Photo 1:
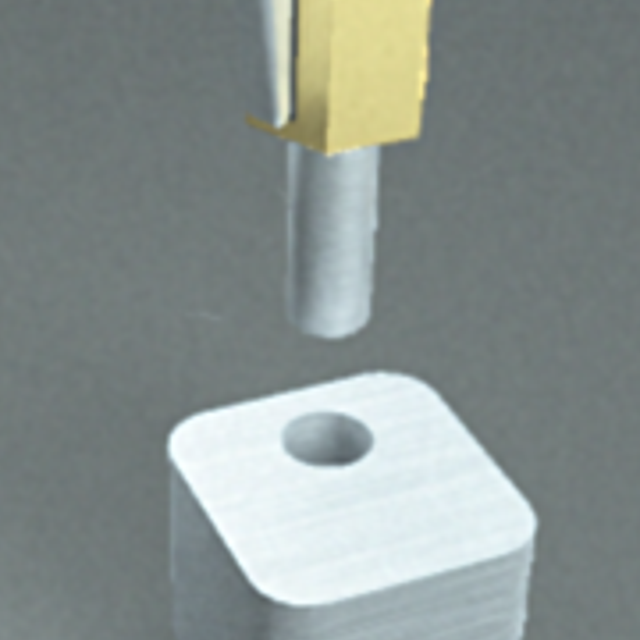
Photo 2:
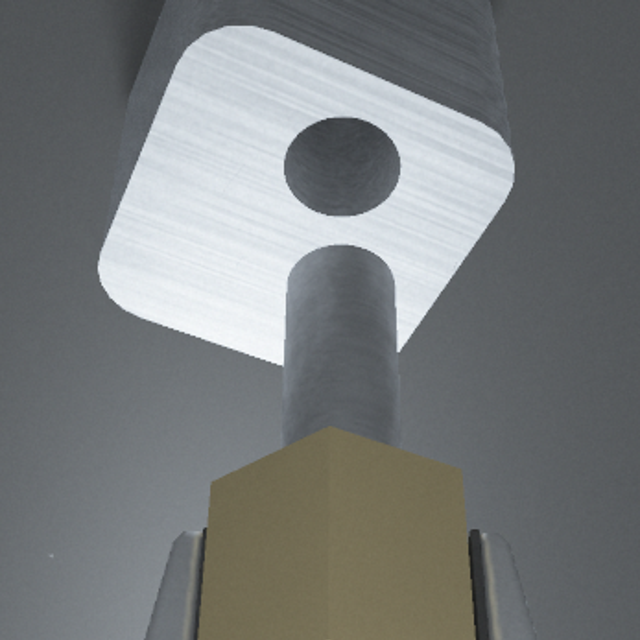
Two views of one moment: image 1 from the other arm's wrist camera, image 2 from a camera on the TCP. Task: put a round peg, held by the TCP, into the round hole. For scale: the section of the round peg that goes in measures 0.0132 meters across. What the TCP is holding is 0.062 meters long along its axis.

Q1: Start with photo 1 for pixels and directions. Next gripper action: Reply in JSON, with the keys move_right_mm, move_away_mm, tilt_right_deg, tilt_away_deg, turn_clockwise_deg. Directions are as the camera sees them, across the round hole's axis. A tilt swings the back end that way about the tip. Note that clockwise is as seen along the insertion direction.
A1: {"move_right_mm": 0.7, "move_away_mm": -0.3, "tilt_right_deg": 0, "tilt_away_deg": 0, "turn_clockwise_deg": 0}
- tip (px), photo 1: (327, 317)
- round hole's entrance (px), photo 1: (326, 439)
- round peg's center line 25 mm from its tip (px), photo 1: (333, 180)
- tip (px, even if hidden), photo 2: (340, 281)
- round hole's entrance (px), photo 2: (342, 168)
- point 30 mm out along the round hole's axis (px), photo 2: (342, 320)
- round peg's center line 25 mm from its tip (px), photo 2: (340, 432)
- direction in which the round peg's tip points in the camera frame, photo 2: [0.01, -0.80, 0.61]
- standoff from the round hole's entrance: 24 mm
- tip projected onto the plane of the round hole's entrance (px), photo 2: (340, 164)
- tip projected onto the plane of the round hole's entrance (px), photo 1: (322, 437)
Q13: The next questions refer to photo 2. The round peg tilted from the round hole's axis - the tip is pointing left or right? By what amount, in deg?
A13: 0°
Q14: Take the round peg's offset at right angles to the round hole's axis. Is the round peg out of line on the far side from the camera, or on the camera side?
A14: On the camera side, 1 mm.
